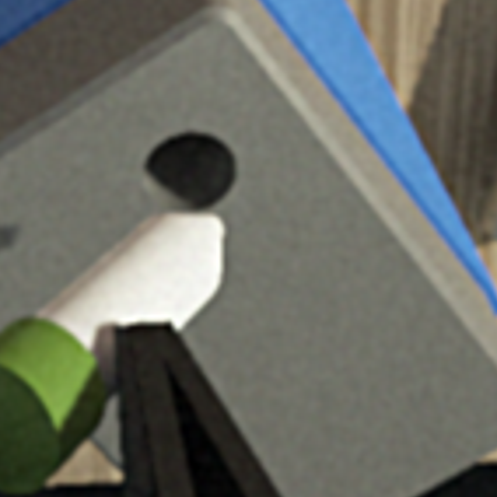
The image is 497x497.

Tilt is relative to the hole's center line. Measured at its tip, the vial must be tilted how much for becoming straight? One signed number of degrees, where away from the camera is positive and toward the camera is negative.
-18.5°
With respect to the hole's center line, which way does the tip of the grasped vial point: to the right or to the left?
right
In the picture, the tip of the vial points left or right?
right
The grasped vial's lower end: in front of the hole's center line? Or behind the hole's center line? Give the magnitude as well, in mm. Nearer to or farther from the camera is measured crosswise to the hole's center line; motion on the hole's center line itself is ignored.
0.4 mm in front
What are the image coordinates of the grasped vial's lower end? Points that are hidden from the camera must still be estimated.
[211, 226]
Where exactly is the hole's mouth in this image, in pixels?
[189, 172]
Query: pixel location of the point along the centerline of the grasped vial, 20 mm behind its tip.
[124, 307]
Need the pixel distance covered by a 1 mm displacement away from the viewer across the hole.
7.5
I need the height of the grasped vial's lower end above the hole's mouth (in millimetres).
11.0
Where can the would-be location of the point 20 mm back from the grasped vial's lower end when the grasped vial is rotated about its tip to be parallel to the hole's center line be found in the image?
[245, 353]
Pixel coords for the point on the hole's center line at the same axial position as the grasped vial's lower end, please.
[205, 231]
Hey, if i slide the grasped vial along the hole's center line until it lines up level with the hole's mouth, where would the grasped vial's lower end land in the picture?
[195, 167]
